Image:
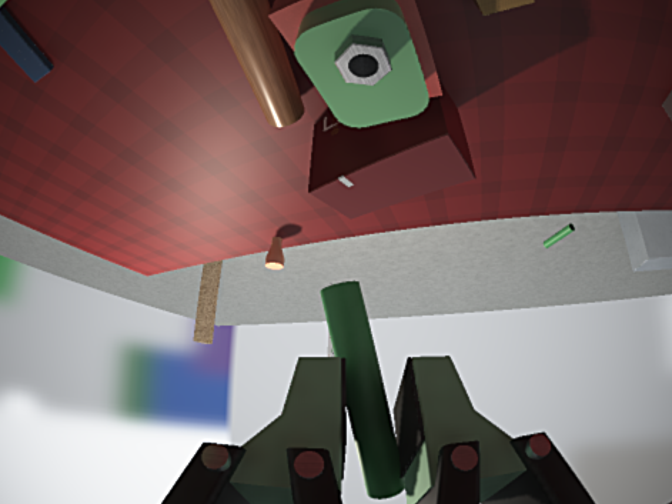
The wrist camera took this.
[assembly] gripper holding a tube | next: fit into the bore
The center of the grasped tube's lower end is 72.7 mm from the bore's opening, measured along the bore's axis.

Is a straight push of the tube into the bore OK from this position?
Not yet. Swing the tube's tail end 14 degrees left and 6 degrees towards the camera, pivoting on its tip. Move the tube 6.6 mm right and 9.5 mm towards the camera. Then push it straight in.
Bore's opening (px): x=363, y=66
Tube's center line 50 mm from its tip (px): x=386, y=489
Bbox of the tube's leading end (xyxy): [320, 280, 359, 293]
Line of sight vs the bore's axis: 33 degrees
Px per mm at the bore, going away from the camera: 2.4
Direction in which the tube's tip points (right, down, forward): [-0.22, -0.96, 0.18]
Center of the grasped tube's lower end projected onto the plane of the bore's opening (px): x=344, y=87
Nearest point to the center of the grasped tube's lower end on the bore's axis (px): x=369, y=274
